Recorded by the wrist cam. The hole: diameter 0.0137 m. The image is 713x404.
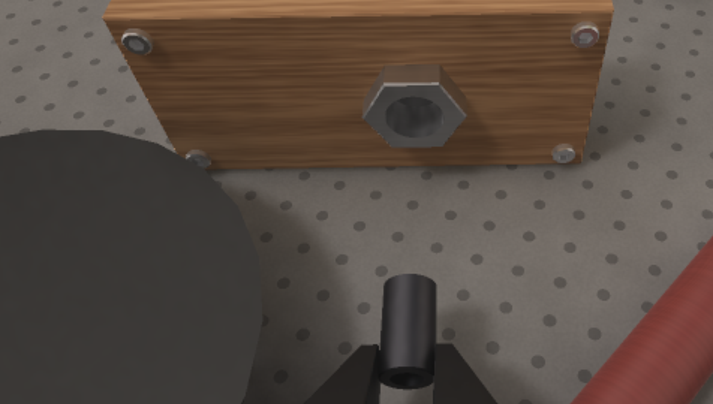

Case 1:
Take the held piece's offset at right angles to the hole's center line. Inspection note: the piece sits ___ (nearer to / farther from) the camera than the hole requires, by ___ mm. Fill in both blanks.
Farther from, 4.9 mm
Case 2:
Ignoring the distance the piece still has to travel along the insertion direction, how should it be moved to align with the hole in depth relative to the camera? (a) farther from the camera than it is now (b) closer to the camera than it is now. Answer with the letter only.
b
